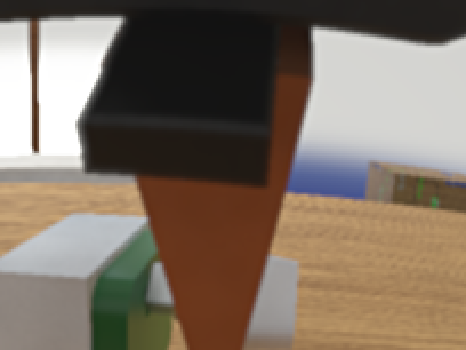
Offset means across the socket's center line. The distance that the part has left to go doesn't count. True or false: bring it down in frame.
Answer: True
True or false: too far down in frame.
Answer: False
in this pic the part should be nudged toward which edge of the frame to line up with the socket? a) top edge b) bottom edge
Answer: b
